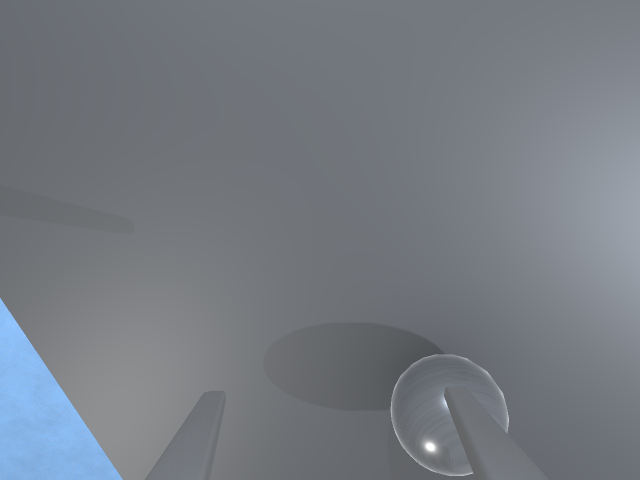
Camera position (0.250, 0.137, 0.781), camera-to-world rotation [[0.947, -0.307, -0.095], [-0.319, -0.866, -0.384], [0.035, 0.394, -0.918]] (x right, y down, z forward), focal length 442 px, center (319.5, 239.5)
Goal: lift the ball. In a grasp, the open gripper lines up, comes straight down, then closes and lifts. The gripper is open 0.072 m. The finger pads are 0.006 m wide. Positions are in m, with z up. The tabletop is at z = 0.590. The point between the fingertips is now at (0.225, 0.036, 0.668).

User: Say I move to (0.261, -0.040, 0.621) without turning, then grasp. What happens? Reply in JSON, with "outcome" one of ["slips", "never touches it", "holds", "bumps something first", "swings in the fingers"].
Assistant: {"outcome": "holds"}
